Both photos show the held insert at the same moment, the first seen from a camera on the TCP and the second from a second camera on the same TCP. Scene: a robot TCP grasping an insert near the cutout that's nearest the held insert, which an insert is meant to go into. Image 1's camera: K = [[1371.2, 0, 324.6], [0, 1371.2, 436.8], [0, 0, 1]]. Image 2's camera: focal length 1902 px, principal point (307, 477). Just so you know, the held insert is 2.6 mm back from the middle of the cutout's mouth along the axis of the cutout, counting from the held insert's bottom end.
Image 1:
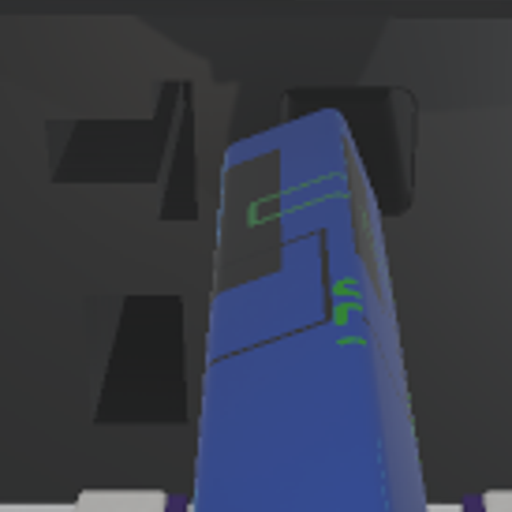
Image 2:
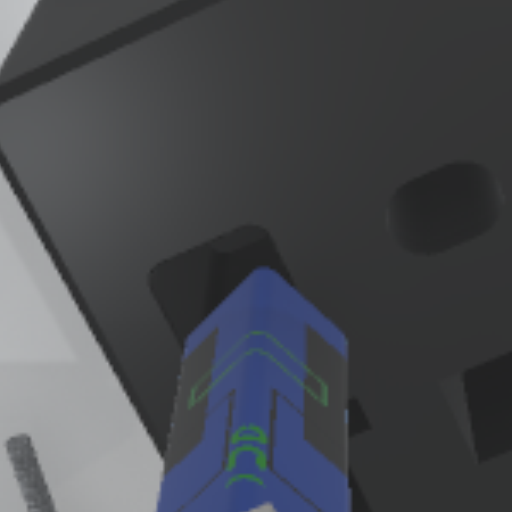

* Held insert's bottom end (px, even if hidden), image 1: (301, 180)
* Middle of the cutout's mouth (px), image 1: (347, 153)
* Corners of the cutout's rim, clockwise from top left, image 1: (281, 88), (415, 89), (409, 214), (282, 214)
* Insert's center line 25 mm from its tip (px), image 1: (306, 282)
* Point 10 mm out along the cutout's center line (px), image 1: (349, 188)
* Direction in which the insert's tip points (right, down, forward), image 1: [-0.03, -0.53, 0.85]
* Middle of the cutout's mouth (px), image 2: (230, 301)
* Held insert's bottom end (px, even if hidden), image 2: (266, 340)
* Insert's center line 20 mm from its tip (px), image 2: (260, 415)
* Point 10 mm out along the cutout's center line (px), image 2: (226, 337)
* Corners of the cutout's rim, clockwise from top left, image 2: (144, 272), (260, 221), (314, 330), (201, 379)
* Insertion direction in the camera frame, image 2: [0.00, -0.46, 0.89]
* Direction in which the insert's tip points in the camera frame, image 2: [0.01, -0.44, 0.90]
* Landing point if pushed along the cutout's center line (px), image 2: (266, 331)
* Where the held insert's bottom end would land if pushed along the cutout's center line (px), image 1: (301, 171)

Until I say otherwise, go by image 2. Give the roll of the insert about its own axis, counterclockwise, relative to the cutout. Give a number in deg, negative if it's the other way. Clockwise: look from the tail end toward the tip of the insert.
+21

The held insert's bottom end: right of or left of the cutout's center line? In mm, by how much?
4 mm right

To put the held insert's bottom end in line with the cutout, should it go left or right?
Left

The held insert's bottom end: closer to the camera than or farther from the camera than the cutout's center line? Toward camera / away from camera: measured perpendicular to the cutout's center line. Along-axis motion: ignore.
Farther

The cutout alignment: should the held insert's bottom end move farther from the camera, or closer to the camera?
Closer

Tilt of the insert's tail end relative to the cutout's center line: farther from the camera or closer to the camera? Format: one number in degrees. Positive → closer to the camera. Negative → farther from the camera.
+1
